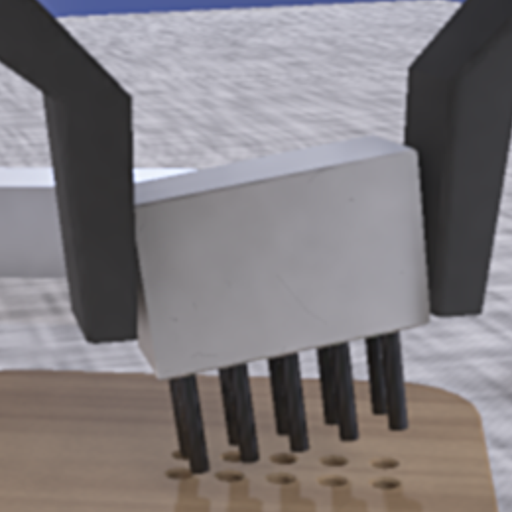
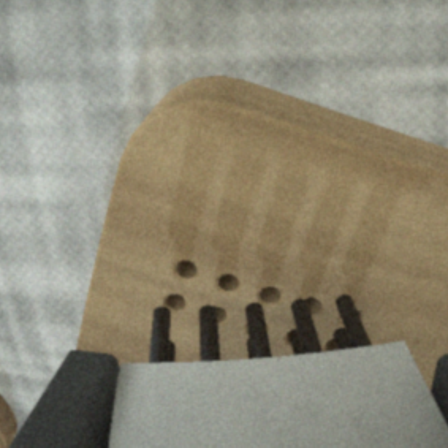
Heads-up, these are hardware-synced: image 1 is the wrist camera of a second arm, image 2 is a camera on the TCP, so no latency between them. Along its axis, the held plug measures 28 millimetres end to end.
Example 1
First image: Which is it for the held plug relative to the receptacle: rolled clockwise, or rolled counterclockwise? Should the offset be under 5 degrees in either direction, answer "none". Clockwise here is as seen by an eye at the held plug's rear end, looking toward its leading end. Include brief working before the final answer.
Across its leading end, its midline runs from x=185, y=463 to x=398, y=417
Matched to the receptacle, that would run from x=184, y=450 to x=405, y=430
So it's rolled about 19° counterclockwise
So: Counterclockwise

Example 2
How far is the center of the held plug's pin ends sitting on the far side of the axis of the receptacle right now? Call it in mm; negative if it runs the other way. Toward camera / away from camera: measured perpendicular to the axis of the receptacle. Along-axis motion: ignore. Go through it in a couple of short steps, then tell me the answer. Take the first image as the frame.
The first image: leading end at x=292, y=440, receptacle at x=282, y=468
The second image: leading end at x=254, y=325, receptacle at x=263, y=312
Let g be the gap along the axis, d the offset away from the first image's camera, and s the offset to the right in the first image
s ≈ 1.0 mm
In the first image it looks 2.8 mm out along the axis: 0.92 g + 0.39 d = 2.8
In the second image it looks 1.6 mm out along the axis: 0.61 g + 0.77 d - 0.19 s = 1.6
Solving: g = 3.1 mm, d = -0.1 mm
So: -0.1

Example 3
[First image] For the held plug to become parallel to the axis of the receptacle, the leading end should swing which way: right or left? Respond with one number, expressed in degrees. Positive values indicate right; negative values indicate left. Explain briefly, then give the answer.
Leading end at x=292, y=440
20 mm back along its center line: x=268, y=246
If it were straight, that would be at x=298, y=244
The difference has a component of 29.3 px left
At about 10.63 px/mm, that's 29.3 / 10.63 = 2.8 mm
Its rear end leans asin(2.8 / 20) = 8° that way, so its leading end points right
So: -8

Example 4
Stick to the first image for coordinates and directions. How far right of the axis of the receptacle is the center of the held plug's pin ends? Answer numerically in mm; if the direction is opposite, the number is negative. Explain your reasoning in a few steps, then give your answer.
Leading end at x=292, y=440, receptacle at x=282, y=468
Gap along the axis ≈ 3.1 mm
Pushed straight in, it lands at x=292, y=468
Its miss has a component of 9.9 px right
Scale that way ≈ 9.94 px/mm
Offset = 9.9 / 9.94 = 1.0 mm
So: 1.0
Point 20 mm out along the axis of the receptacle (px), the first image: x=286, y=276
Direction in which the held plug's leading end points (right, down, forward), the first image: [0.17, 0.91, 0.37]
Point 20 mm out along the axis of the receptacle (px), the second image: x=258, y=441
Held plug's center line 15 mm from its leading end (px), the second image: x=271, y=426
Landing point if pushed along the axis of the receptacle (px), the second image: x=255, y=309
